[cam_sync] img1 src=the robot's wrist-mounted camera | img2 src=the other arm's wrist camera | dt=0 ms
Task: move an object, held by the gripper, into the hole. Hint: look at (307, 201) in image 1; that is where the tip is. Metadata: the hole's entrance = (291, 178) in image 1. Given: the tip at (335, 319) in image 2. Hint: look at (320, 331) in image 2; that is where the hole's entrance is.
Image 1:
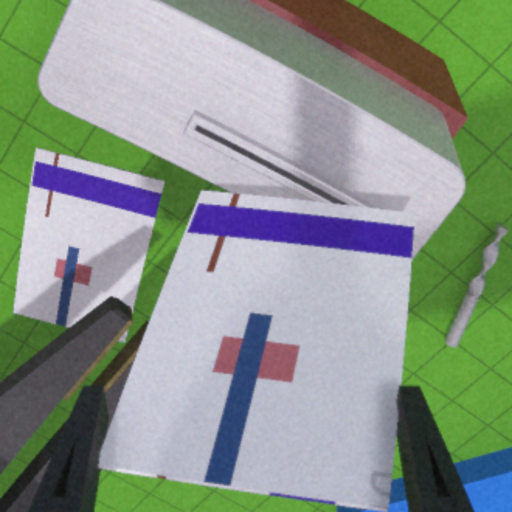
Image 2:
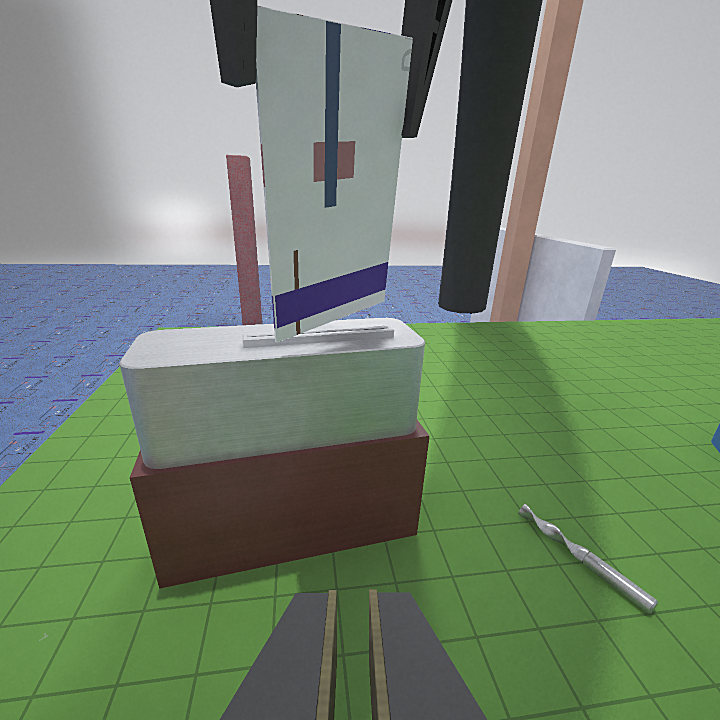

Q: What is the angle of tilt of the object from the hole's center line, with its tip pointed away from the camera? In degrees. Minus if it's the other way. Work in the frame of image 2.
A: 11.0
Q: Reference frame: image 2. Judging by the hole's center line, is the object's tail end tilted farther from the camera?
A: no
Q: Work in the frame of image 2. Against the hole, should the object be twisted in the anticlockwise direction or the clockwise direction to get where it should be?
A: clockwise
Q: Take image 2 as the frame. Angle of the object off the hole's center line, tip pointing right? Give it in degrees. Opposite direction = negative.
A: -1.0
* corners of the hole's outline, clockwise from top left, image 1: (199, 127), (382, 224), (378, 229), (196, 132)
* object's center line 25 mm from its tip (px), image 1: (291, 266)
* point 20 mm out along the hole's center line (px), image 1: (288, 216)
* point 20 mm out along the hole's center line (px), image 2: (320, 280)
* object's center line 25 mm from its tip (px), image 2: (337, 256)
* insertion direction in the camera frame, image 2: [-0.03, 0.91, 0.41]
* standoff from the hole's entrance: 4.9 mm
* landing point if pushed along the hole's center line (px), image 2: (335, 332)
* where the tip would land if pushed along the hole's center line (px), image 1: (307, 192)
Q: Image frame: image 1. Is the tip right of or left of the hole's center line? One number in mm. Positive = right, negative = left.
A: 4.2
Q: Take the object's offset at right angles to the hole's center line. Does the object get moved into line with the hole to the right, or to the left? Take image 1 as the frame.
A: left
